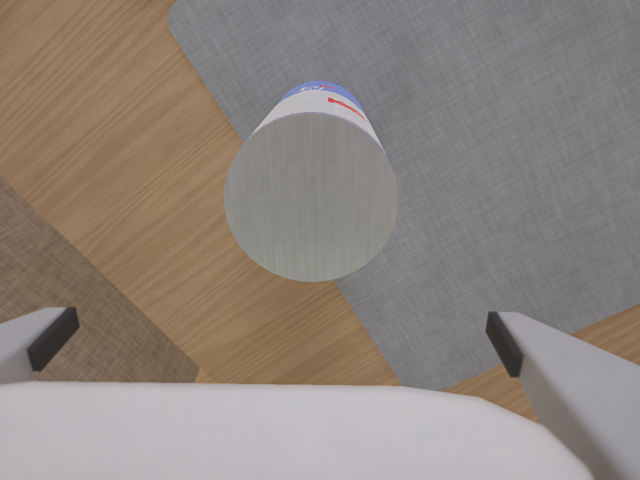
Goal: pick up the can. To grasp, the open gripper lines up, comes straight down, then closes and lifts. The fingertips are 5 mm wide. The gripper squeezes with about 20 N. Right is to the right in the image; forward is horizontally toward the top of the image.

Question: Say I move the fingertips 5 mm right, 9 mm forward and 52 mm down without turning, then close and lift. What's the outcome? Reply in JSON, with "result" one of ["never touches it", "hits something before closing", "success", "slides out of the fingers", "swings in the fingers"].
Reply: {"result": "success"}

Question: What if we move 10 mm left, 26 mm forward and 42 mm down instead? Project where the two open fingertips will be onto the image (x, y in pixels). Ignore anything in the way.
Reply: (97, 160) and (416, 162)

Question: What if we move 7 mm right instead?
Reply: (111, 316) and (519, 321)

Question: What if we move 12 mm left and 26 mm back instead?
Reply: (52, 408) and (423, 413)

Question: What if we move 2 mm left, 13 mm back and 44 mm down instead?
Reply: (147, 279) and (432, 282)
